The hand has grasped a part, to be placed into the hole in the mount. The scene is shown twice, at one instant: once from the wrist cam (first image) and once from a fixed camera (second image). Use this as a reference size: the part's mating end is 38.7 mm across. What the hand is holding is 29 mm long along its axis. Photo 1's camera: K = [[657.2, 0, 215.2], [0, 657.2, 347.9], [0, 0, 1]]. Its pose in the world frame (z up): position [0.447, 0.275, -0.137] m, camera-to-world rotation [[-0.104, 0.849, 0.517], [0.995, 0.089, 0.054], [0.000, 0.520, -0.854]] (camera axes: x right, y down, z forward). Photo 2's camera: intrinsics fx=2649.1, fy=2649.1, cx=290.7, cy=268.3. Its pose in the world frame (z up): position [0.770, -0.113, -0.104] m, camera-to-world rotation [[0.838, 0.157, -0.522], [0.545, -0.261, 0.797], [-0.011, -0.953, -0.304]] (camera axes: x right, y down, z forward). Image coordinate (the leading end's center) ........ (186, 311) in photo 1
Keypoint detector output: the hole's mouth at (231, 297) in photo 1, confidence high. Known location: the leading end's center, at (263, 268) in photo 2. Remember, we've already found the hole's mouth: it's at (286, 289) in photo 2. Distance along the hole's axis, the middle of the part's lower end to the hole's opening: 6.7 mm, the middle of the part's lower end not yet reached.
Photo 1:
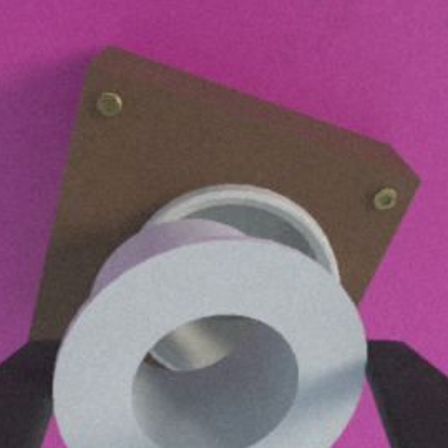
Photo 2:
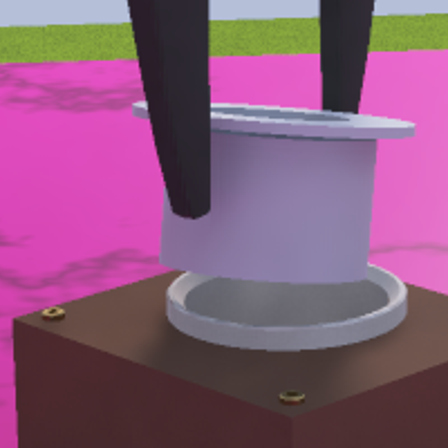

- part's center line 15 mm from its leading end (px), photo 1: (200, 348)
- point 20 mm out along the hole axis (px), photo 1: (233, 346)
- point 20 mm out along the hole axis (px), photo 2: (285, 187)
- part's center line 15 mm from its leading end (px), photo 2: (269, 188)
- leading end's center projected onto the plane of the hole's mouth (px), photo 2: (263, 302)
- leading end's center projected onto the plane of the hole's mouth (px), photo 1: (187, 296)
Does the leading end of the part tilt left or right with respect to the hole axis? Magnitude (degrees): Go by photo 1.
12.1° left
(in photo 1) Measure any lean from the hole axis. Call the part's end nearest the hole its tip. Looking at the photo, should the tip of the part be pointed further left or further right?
It should be pointed further right.
